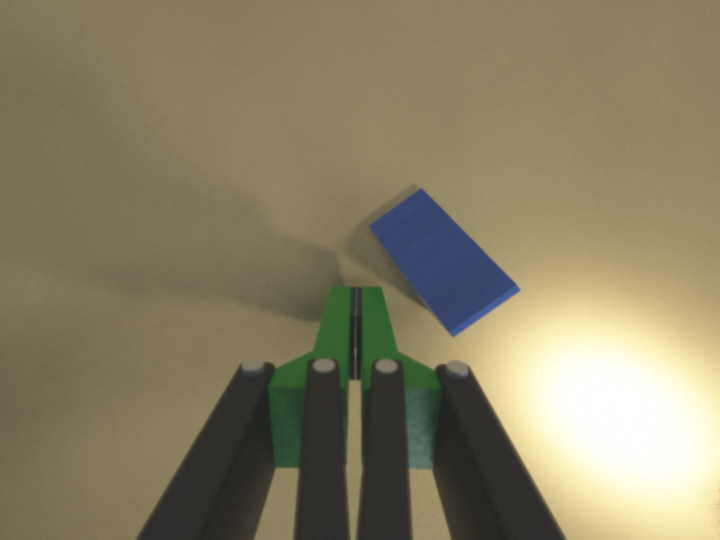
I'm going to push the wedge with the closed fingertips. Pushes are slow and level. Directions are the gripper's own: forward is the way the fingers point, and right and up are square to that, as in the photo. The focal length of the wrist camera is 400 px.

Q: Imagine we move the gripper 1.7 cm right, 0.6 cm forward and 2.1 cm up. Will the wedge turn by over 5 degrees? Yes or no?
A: Yes

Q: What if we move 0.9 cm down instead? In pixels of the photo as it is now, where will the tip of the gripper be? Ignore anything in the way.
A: [355, 339]

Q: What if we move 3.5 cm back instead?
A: [355, 383]
